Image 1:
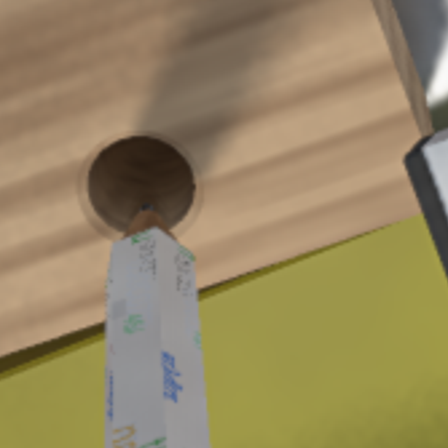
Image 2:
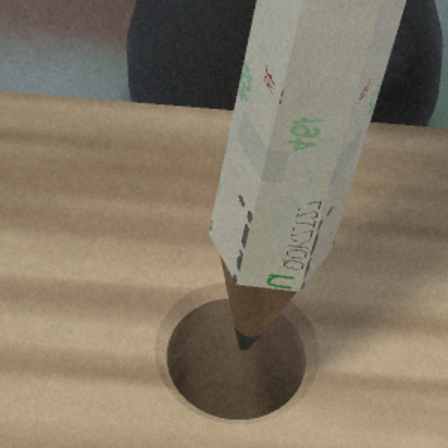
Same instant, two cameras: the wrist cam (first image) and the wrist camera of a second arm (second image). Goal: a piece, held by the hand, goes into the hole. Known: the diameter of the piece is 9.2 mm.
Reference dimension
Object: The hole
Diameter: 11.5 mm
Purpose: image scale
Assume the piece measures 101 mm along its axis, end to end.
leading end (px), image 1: (147, 207)
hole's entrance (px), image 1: (140, 190)
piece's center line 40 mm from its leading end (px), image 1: (154, 391)
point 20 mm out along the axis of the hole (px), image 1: (126, 265)
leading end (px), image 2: (244, 345)
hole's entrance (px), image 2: (237, 350)
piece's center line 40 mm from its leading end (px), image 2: (324, 28)
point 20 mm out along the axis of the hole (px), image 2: (255, 197)
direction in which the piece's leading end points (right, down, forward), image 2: [-0.13, 0.70, 0.71]
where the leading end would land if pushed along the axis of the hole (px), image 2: (242, 363)
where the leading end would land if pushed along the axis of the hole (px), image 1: (148, 198)

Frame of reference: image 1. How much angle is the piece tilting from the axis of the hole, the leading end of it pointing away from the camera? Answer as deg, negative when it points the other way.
-1

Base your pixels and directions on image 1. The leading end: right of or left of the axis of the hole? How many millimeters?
right, 1.0 mm

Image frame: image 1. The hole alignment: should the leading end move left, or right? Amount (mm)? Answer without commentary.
left, 1.0 mm

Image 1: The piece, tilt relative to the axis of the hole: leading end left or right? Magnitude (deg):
left, 5°

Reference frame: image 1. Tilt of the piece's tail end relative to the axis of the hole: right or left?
right

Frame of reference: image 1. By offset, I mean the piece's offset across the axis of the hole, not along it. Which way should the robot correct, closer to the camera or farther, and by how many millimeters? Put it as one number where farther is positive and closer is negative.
-0.7 mm

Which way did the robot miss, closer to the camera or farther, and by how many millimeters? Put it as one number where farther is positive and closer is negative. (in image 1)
+0.7 mm

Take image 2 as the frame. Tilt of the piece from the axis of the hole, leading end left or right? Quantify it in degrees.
left, 4°

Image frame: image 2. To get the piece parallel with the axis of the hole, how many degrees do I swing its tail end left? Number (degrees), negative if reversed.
4
